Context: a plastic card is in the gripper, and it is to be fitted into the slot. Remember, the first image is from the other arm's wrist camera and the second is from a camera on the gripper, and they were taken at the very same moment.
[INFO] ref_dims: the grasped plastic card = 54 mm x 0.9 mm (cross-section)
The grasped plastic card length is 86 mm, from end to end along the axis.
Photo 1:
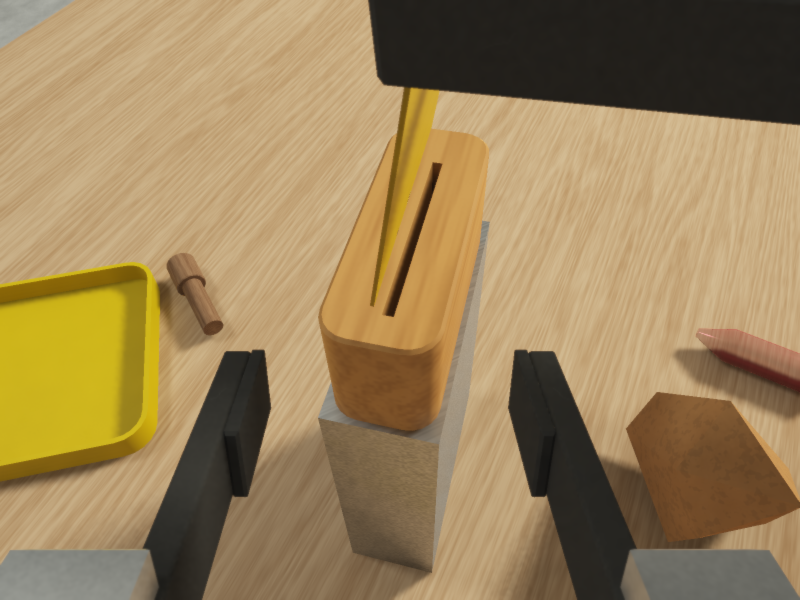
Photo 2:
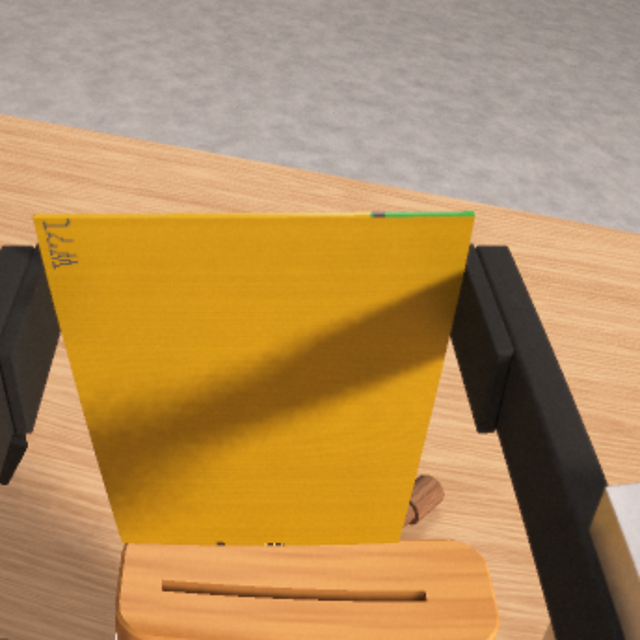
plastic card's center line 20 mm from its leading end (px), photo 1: (415, 146)
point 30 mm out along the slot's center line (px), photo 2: (318, 506)
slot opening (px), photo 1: (415, 231)
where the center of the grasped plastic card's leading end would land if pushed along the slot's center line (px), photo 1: (404, 257)
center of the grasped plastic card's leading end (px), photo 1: (403, 208)
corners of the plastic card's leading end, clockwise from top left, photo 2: (129, 539), (391, 539), (391, 543), (129, 543)
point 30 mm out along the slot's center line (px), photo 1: (414, 134)
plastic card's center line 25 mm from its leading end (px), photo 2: (258, 480)
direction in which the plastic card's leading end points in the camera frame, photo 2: [0.01, 0.77, 0.64]
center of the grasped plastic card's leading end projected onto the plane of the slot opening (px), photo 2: (251, 589)
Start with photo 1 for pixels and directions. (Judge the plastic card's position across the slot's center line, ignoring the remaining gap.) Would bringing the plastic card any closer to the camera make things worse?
Yes
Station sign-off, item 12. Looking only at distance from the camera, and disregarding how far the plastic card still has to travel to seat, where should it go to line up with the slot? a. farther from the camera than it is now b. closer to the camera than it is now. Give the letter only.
a
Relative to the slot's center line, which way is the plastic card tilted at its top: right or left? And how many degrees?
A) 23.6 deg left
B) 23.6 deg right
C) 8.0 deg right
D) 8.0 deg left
C
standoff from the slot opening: 16.5 mm
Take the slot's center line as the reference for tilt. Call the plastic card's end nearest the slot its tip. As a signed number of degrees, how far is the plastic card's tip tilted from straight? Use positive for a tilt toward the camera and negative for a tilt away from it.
-8.9°
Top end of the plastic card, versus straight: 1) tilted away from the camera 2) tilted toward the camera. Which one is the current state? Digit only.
2
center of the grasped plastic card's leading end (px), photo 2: (260, 544)
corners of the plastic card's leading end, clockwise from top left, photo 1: (426, 130), (430, 131), (375, 301), (371, 300)
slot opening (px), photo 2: (296, 593)
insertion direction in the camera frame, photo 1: [0.04, 0.62, 0.78]
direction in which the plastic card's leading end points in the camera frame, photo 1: [-0.10, 0.49, 0.87]
